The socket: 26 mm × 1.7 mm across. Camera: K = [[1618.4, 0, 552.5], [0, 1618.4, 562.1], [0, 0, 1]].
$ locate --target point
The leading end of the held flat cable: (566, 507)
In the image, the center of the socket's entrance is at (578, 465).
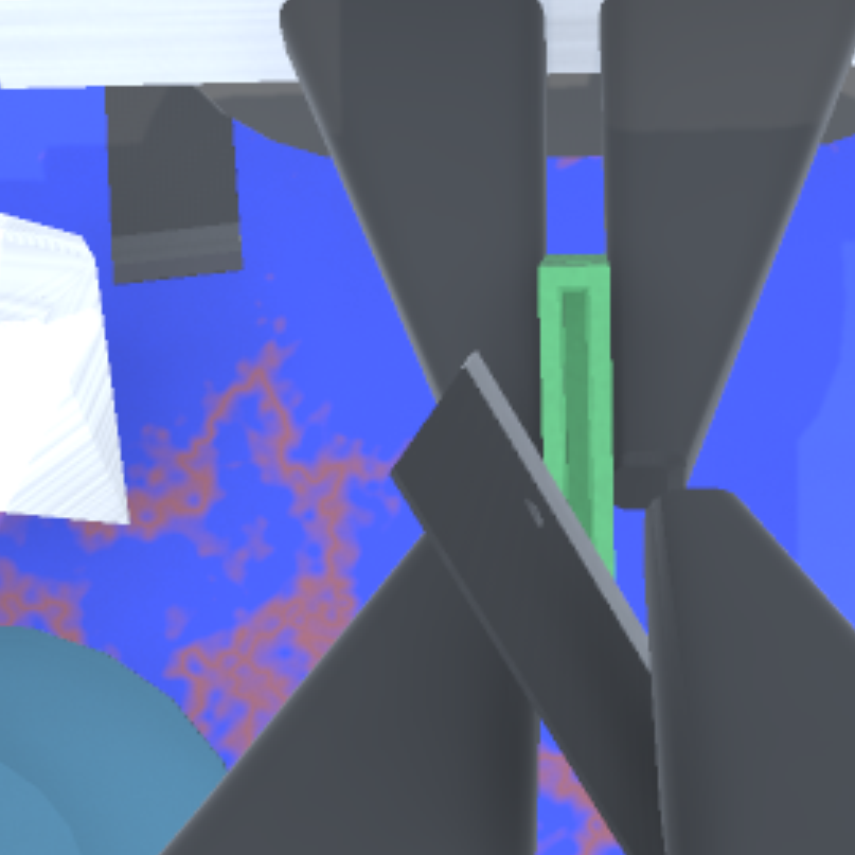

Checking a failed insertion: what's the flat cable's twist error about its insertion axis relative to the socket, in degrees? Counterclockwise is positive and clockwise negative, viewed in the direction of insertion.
29°
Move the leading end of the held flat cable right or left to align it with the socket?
right
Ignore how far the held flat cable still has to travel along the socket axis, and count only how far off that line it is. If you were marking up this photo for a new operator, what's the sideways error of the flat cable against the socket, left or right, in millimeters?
Left, 0.7 mm
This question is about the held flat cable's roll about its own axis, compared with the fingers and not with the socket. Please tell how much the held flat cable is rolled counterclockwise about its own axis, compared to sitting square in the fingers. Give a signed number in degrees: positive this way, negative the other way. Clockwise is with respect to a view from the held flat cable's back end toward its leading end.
29
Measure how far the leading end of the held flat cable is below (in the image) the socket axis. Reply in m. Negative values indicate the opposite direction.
0.0012
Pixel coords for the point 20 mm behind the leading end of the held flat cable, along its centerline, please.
(562, 574)
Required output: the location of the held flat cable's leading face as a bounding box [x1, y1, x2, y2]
[475, 357, 654, 650]
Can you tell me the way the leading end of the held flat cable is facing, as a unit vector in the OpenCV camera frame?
[0.02, -0.23, 0.97]
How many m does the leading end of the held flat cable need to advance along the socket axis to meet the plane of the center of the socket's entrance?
Can't tell exactly when looking along the axis: roughly 0.0010 to 0.0150 m. A look from the side would settle it.
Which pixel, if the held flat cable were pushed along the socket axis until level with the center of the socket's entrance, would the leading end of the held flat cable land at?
(568, 481)
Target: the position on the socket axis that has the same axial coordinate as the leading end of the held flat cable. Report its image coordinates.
(577, 490)
